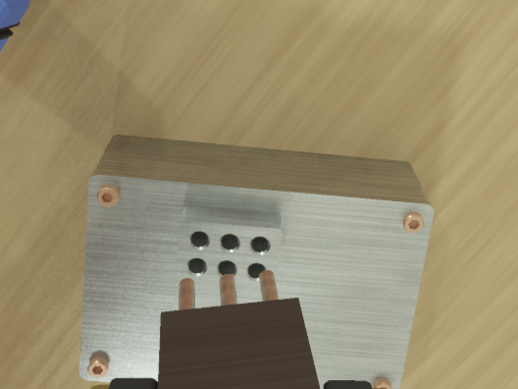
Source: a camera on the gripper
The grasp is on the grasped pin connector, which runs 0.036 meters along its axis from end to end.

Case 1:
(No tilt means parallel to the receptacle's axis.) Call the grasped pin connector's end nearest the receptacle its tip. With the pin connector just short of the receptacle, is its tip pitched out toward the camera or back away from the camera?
Out toward the camera
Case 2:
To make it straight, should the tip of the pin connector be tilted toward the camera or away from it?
The tip should be tilted 4° away from the camera.
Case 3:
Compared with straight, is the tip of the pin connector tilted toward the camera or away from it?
The tip is tilted 4° toward the camera.
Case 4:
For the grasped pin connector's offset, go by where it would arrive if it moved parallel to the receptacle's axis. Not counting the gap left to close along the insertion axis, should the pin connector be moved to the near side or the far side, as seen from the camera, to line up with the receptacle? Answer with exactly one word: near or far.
far
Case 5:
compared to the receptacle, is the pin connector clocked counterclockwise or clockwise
counterclockwise
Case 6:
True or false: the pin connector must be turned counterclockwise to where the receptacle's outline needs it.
False
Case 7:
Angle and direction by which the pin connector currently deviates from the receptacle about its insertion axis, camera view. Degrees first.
7° counterclockwise
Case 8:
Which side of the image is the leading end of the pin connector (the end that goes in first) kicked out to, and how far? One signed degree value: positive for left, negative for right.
7°
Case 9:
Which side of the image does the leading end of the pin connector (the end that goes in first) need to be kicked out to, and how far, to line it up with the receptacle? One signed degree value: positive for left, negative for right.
-7°
